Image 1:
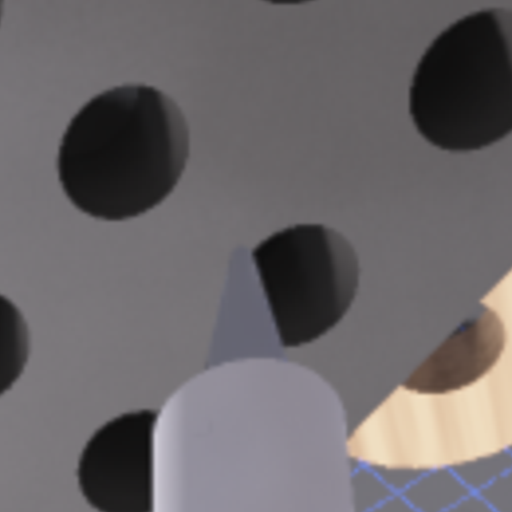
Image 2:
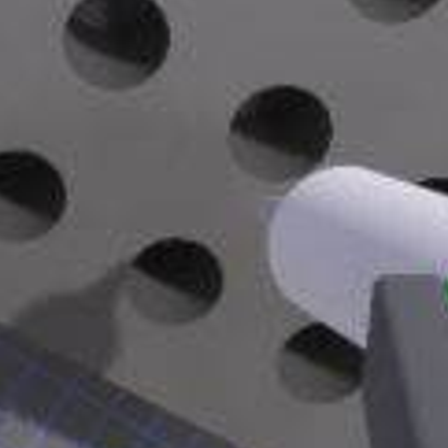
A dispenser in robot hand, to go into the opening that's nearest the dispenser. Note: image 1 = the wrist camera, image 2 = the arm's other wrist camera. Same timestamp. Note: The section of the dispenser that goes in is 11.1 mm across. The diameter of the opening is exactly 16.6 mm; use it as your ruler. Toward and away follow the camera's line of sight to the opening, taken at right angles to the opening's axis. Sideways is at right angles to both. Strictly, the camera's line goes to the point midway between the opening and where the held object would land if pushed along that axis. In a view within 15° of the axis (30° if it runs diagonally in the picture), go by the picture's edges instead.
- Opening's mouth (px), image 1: [123, 154]
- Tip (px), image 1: [240, 254]
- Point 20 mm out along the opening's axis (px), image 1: [158, 201]
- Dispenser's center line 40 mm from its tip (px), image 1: [250, 490]
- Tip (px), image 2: [261, 204]
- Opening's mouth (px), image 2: [280, 134]
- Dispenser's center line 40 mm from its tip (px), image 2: [367, 254]
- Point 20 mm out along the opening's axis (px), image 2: [299, 185]
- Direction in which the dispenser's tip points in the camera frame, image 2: [-0.17, -0.21, 0.96]
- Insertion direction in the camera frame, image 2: [-0.01, -0.48, 0.88]
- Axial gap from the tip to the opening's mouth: 31.4 mm
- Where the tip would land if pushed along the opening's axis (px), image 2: [235, 121]
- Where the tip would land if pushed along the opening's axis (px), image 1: [176, 174]
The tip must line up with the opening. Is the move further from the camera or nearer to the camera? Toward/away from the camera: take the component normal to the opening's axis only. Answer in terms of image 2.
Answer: Further
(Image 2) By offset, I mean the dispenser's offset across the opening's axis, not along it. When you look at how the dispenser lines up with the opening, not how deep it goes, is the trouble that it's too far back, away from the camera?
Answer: No
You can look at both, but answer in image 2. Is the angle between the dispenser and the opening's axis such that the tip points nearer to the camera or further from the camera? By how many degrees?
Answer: Further, 11.8 deg
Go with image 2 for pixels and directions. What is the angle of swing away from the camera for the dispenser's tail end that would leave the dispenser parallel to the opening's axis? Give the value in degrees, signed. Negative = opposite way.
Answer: 11.8
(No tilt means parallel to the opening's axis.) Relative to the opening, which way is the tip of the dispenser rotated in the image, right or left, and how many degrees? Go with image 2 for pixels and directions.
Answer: Left, 14.3 degrees
